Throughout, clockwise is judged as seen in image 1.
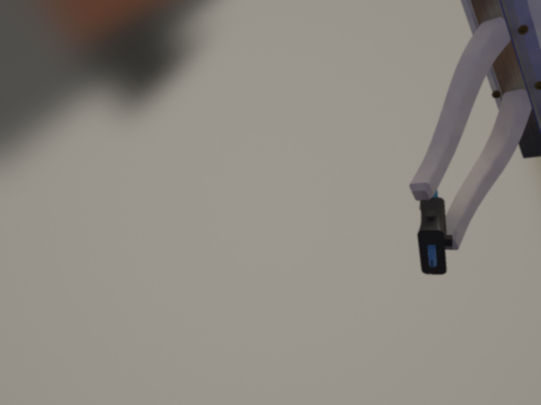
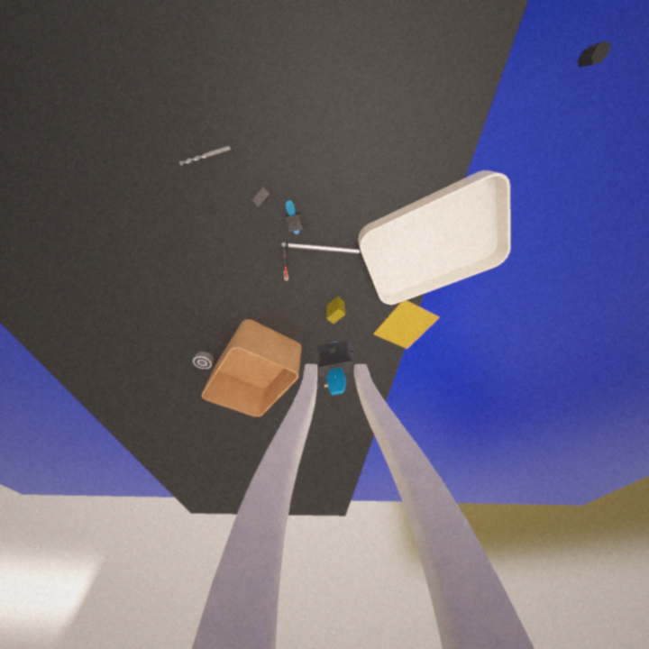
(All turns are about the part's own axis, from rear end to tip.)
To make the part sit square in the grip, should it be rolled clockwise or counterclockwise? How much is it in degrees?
counterclockwise, 16°

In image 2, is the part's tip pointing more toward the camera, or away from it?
away
